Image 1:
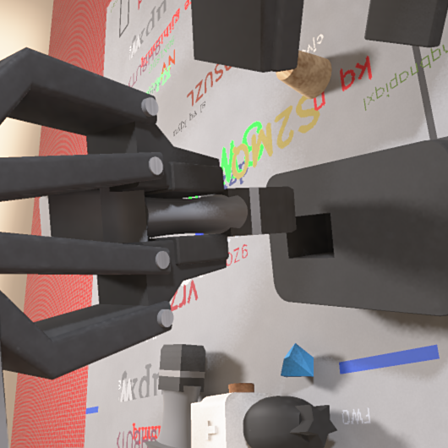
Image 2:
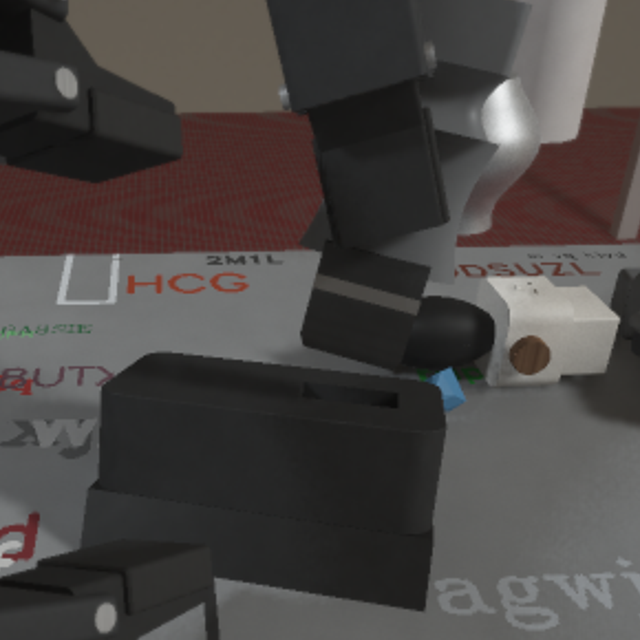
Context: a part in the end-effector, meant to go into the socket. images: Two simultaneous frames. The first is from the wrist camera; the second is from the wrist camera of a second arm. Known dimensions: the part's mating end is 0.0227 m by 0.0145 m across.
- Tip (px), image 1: [279, 211]
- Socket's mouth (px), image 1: [308, 236]
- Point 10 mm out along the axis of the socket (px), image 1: [286, 239]
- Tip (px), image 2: [349, 351]
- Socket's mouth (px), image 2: [348, 394]
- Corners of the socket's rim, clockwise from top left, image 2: [304, 381], [398, 392], [397, 408], [296, 396]
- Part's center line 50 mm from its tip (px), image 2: [416, 124]
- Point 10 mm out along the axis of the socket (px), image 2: [353, 354]
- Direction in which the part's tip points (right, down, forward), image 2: [-0.22, 0.91, 0.36]
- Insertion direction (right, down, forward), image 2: [-0.06, 0.95, 0.29]
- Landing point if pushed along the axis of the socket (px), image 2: [343, 404]
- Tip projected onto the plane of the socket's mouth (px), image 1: [307, 209]
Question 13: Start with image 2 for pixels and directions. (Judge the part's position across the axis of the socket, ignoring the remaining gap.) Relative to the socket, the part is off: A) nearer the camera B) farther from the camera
A
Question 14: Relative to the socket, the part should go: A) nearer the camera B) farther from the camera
B
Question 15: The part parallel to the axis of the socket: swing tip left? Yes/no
No
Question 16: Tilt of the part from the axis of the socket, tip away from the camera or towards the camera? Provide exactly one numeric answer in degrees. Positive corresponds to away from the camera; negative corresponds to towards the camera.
+3
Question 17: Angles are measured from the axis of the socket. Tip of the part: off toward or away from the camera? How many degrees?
Away, 3°
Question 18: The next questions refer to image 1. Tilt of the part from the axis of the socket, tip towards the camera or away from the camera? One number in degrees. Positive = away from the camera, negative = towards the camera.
-10
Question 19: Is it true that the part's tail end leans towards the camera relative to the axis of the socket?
No
